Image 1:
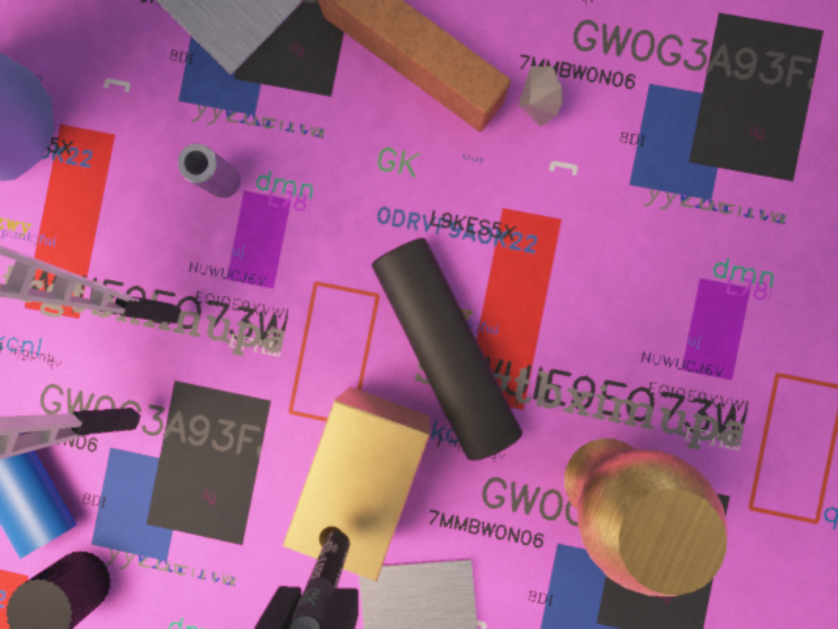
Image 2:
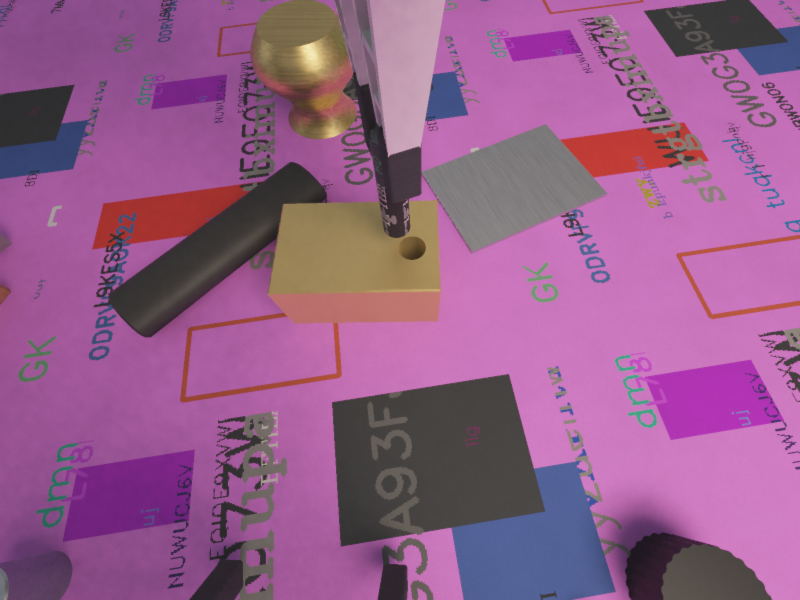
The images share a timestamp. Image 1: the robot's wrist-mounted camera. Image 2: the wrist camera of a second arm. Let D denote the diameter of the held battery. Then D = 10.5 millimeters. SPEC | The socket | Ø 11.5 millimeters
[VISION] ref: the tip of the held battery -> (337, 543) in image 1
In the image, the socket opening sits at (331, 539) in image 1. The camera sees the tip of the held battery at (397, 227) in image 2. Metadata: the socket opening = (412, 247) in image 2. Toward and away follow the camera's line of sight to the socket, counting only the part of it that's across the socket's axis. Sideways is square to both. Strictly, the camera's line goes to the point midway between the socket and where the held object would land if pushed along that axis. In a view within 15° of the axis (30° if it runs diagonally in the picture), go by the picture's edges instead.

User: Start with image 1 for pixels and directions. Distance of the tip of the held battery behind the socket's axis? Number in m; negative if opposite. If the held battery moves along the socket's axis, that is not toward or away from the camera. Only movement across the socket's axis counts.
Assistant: -0.006
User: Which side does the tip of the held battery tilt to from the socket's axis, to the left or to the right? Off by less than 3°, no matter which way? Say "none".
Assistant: none
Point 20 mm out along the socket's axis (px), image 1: (318, 569)
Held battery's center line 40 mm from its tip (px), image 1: (309, 621)
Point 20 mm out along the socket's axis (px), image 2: (410, 218)
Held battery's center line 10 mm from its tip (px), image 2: (395, 211)
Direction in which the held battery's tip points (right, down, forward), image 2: [0.03, 0.43, 0.90]
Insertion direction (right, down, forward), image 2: [0.03, 0.41, 0.91]
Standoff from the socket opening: 0.010 m
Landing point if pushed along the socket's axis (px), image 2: (398, 241)
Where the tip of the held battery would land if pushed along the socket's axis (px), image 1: (343, 529)
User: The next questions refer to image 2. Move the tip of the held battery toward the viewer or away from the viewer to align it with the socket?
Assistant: Toward
